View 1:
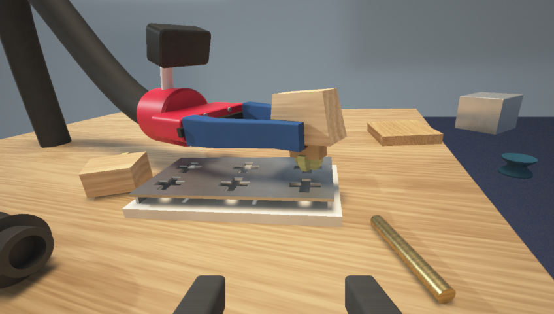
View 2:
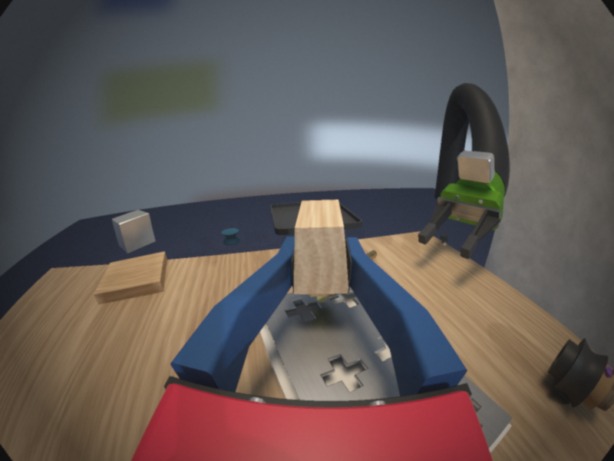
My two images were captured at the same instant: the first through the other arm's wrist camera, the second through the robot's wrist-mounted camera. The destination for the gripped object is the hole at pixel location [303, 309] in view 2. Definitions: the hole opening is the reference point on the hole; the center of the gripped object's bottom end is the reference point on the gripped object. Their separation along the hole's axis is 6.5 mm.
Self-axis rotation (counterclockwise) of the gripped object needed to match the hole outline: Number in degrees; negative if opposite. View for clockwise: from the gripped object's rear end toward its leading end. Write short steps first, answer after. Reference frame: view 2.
Across its leading end, its midline runs from (311, 295) to (333, 294)
Matched to the hole, that would run from (312, 298) to (332, 291)
So it's rolled about 26° clockwise
Final answer: +26
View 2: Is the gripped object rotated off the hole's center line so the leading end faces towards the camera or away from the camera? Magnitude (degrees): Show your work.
If it were straight, the gripped object would be seen about 53° from end-on
It's seen about 49° from end-on
Its rear end leans 53 - 49 = 4° towards the camera, so its leading end points away from the camera
Final answer: Away, 4 deg
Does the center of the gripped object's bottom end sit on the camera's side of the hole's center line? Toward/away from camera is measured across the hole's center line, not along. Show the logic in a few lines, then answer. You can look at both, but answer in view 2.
View 2: leading end at (322, 294), hole at (303, 309)
View 1: leading end at (309, 168), hole at (307, 167)
Let g be the gap along the axis, d the offset away from view 2's camera, and s the offset to the right in view 2
s ≈ 14.4 mm
In view 2 it looks 10.2 mm out along the axis: 0.76 g + 0.65 d - 0.04 s = 10.2
In view 1 it looks -0.6 mm out along the axis: 0.92 g - 0.18 d - 0.34 s = -0.6
Solving: g = 6.4 mm, d = 9.0 mm
Final answer: No
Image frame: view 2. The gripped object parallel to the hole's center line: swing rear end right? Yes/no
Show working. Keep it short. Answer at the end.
Leading end at (322, 294)
50 mm back along its center line: (320, 235)
If it were straight, that would be at (323, 233)
The difference has a component of 3.2 px left
At about 1.53 px/mm, that's 3.2 / 1.53 = 2.1 mm
Its rear end leans asin(2.1 / 50) = 2° that way, so its leading end points right
Final answer: Yes
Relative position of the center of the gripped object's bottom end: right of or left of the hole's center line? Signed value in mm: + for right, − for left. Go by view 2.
+14.4
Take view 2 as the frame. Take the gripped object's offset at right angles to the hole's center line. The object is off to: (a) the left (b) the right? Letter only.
b
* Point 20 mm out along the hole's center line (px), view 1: (307, 147)
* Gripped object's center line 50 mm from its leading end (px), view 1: (305, 111)
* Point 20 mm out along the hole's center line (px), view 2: (302, 287)
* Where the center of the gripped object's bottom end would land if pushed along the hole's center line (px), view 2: (322, 301)
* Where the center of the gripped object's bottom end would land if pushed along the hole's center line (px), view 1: (309, 174)
